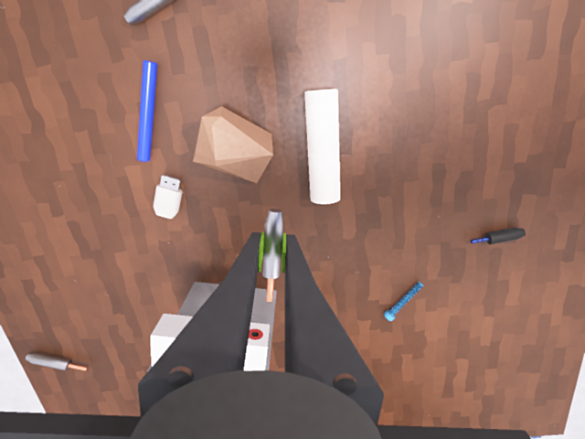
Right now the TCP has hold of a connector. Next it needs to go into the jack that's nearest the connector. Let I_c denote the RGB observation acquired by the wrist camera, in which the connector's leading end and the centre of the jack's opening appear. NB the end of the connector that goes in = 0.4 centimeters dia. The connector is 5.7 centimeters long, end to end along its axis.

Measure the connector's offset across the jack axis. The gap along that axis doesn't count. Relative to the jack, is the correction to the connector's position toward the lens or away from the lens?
Toward the lens

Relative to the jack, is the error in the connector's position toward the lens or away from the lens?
Away from the lens

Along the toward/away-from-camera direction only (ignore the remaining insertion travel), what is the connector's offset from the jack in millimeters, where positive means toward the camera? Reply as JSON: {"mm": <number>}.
{"mm": -1}

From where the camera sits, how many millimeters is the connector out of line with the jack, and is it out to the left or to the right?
6 mm, to the right

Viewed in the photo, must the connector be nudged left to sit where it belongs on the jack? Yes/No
Yes

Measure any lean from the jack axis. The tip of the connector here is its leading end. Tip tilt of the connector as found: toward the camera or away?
As found, the tip is tilted 2° toward the camera.

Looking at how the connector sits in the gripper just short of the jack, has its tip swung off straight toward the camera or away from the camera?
Its tip has swung 2° toward the camera.

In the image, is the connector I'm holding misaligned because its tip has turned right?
Yes

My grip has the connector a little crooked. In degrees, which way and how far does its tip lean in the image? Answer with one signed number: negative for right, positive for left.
-2°
